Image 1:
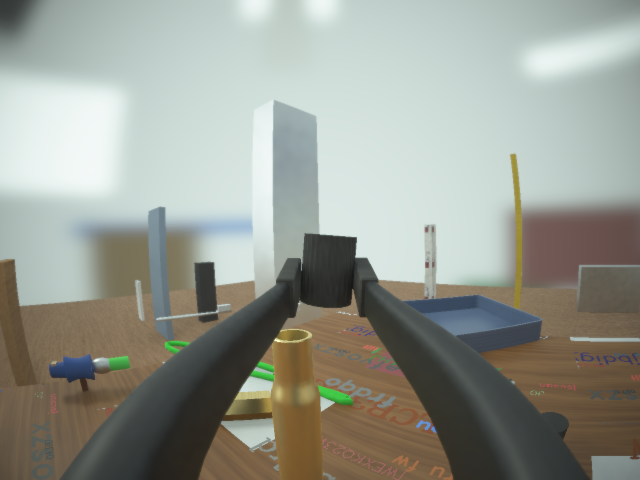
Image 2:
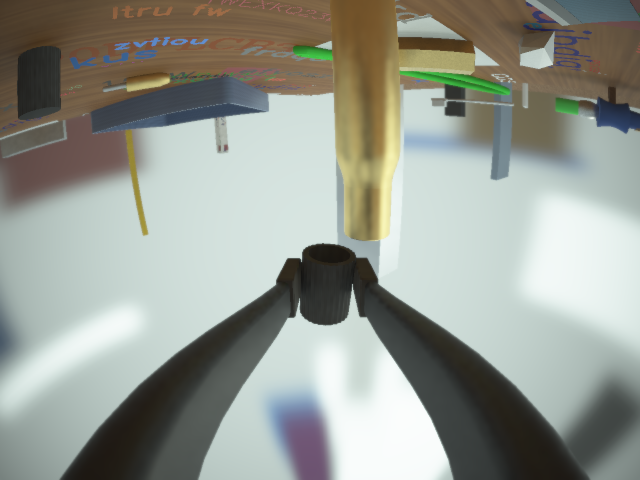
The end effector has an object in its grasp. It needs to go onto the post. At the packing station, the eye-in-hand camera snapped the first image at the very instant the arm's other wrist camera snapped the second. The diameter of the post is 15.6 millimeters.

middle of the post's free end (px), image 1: [291, 335]
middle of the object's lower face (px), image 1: [325, 301]
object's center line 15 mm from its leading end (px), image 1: [328, 264]
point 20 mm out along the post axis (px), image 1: [289, 283]
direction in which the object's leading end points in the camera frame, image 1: [-0.08, 1.00, 0.02]
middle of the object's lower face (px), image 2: [329, 253]
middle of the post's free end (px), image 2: [367, 232]
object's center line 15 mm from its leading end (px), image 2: [326, 287]
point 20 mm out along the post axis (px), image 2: [365, 283]
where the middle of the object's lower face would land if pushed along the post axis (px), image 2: [328, 225]
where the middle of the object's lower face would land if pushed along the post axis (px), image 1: [326, 328]
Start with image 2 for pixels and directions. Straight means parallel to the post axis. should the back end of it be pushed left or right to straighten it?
right
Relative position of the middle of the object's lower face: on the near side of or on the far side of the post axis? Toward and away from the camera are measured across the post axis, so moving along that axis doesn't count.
far side
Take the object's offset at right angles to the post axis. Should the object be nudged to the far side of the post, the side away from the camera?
No
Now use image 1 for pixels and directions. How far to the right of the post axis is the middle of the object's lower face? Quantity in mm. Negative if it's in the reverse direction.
13.6
